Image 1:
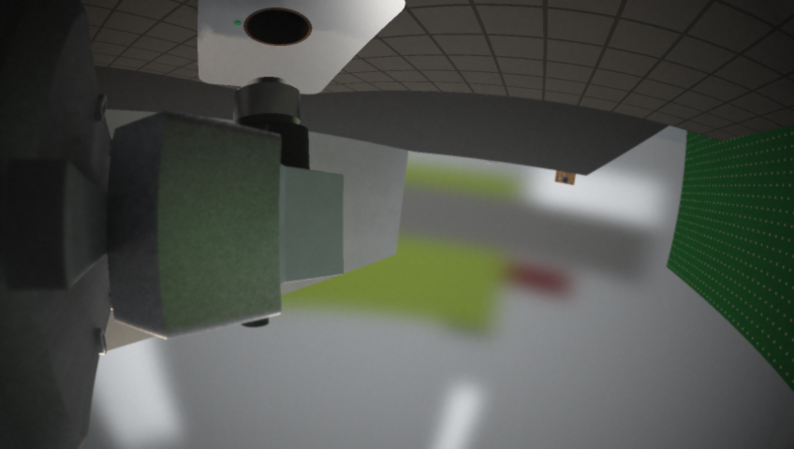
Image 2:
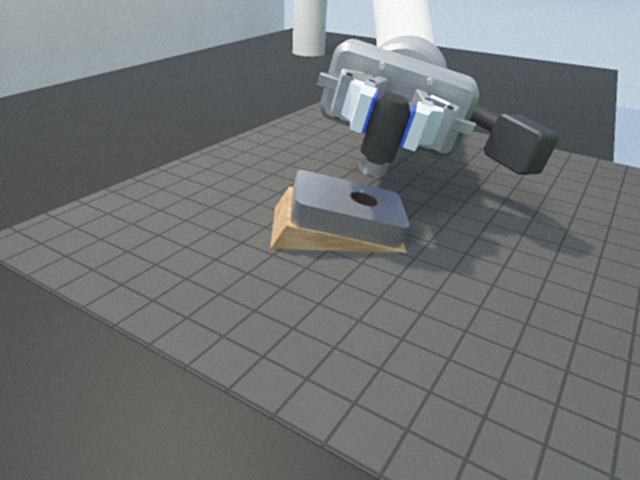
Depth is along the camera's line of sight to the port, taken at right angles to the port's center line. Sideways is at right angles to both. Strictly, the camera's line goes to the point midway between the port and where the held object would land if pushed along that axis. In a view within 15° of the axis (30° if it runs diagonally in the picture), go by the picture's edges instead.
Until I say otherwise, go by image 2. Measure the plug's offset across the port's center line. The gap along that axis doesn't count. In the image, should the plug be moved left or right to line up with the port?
Right
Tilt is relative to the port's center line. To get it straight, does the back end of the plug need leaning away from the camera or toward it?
Away from the camera
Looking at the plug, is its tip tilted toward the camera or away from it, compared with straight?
away
